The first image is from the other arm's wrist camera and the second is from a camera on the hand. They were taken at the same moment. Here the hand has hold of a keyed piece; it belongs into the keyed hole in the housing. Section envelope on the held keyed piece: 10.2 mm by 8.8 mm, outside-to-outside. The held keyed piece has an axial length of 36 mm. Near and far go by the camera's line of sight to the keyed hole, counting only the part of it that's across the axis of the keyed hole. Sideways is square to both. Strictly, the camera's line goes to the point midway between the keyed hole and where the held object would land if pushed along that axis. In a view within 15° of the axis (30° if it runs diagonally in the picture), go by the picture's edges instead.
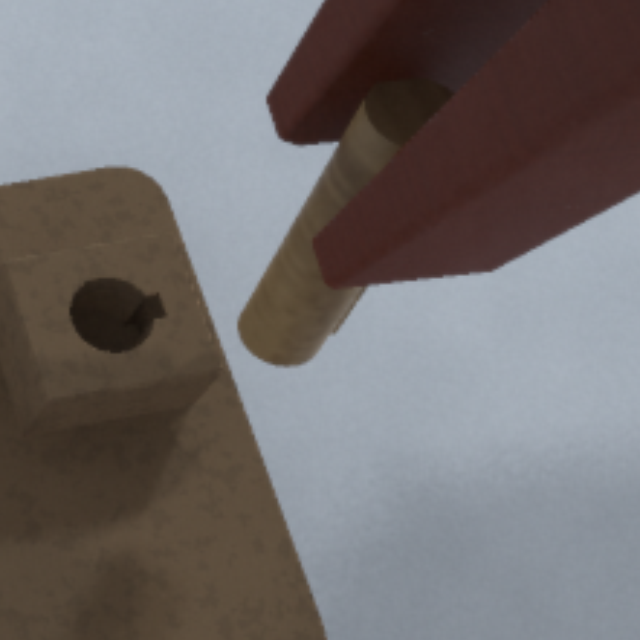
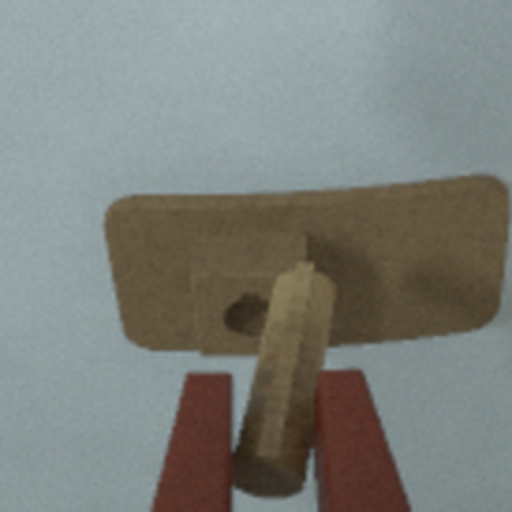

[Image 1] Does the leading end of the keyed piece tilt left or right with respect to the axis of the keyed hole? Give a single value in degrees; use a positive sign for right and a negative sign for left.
+7
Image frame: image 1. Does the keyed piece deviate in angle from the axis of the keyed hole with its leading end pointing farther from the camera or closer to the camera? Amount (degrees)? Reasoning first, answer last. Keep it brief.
Leading end at x=279, y=332
30 mm back along its center line: x=389, y=157
If it were straight, that would be at x=411, y=199
The difference has a component of 24.7 px farther from the camera
At about 9.25 px/mm, that's 24.7 / 9.25 = 2.7 mm
Its rear end leans asin(2.7 / 30) = 5° that way, so its leading end points closer to the camera
=> Closer, 5°
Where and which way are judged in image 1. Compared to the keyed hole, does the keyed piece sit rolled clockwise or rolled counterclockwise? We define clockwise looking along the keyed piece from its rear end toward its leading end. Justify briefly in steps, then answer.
Across its leading end, its midline runs from x=233, y=338 to x=325, y=326
Matched to the keyed hole, that would run from x=234, y=340 to x=324, y=323
So it's rolled about 3° clockwise
=> Clockwise
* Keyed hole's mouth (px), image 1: x=111, y=314
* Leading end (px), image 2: x=304, y=289
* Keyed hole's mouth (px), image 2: x=252, y=318
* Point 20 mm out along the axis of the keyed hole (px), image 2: x=251, y=407
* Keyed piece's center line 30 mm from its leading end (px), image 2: x=274, y=443
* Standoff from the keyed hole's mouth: 7.7 mm
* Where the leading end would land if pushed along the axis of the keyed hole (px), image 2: x=302, y=257
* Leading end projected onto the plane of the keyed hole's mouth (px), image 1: x=252, y=359
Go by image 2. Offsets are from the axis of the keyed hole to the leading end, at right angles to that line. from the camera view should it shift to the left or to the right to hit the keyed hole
to the left
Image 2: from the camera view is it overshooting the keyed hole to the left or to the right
to the right
